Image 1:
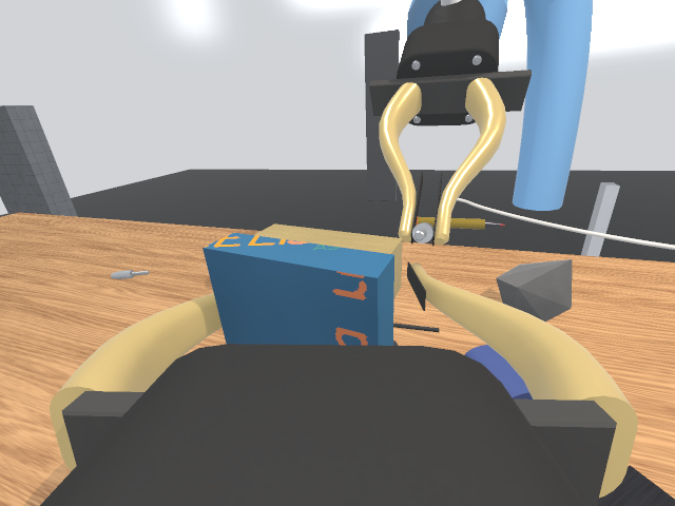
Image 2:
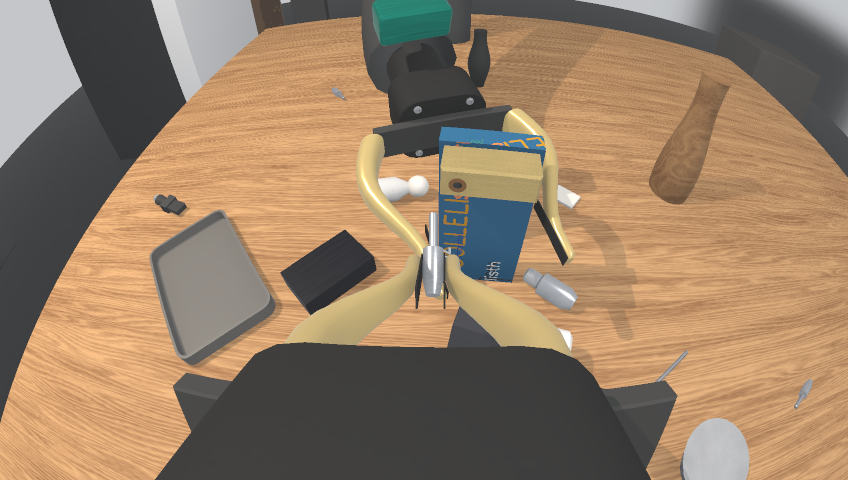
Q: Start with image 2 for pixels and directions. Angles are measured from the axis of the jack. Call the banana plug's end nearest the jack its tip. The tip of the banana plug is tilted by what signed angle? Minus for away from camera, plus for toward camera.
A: +17°
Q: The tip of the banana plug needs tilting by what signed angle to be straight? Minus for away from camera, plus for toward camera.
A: -17°
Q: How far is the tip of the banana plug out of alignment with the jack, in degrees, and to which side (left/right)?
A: 8 degrees, left
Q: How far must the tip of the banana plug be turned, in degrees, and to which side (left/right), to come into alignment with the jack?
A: 8 degrees, right
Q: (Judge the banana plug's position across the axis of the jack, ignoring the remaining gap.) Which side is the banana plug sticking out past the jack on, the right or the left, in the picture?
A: left
